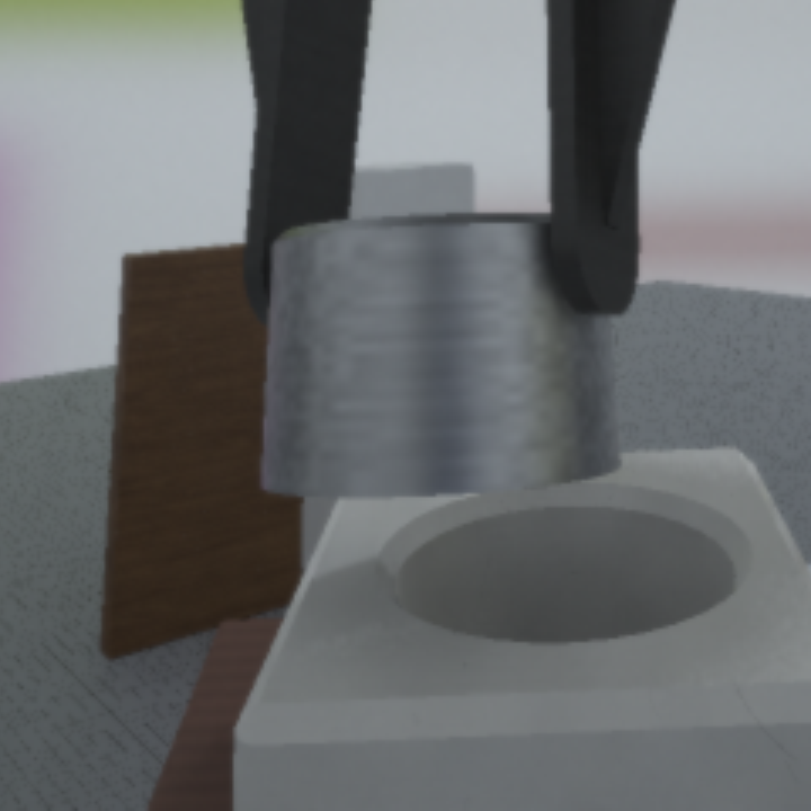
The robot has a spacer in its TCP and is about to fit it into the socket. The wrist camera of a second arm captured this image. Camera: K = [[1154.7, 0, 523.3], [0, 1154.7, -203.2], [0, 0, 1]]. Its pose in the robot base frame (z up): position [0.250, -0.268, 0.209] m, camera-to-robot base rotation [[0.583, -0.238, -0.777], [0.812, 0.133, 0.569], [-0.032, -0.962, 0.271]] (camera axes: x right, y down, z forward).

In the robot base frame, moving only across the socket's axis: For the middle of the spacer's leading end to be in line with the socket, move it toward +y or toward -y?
+y
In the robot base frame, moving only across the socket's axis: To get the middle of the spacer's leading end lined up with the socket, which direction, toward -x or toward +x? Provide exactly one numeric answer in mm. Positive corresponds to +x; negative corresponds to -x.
-1.5
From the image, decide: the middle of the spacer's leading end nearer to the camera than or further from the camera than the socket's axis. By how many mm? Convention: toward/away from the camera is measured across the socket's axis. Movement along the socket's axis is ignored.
10.2 mm nearer
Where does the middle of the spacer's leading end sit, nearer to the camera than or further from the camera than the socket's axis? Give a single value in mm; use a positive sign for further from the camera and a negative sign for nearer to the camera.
-10.2
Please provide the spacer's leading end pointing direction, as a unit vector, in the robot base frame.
[0.14, -0.08, -0.99]
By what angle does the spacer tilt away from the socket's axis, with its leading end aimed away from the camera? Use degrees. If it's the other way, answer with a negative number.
-12
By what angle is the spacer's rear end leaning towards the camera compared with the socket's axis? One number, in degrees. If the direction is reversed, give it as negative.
-12
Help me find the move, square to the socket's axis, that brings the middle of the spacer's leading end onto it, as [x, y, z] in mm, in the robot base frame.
[-1.5, 15.9, 0.7]
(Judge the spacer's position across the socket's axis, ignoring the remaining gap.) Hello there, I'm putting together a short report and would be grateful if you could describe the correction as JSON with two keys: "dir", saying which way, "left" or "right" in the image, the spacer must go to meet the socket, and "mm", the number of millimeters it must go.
{"dir": "right", "mm": 12.3}
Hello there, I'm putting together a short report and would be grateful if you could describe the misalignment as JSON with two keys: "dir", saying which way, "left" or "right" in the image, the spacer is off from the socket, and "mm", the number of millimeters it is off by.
{"dir": "left", "mm": 12.3}
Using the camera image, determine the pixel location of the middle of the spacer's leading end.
(443, 473)
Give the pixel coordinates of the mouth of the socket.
(563, 550)
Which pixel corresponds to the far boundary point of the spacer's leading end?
(450, 456)
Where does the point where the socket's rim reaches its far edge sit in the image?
(554, 488)
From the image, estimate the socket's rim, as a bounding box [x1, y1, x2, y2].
[394, 488, 734, 632]
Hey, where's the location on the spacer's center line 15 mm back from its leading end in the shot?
(441, 312)
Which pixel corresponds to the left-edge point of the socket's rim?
(395, 560)
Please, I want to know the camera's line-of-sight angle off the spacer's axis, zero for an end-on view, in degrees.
85
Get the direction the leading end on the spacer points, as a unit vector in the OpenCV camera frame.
[0.04, 0.91, -0.42]
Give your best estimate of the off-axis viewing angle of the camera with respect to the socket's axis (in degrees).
69
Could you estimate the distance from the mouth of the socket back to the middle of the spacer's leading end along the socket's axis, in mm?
11.4
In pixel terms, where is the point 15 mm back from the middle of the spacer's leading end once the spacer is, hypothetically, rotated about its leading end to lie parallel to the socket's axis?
(439, 315)
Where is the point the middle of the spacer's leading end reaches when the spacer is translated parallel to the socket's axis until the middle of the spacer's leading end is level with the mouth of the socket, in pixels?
(446, 600)
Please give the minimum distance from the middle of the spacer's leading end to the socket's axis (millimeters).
16.0
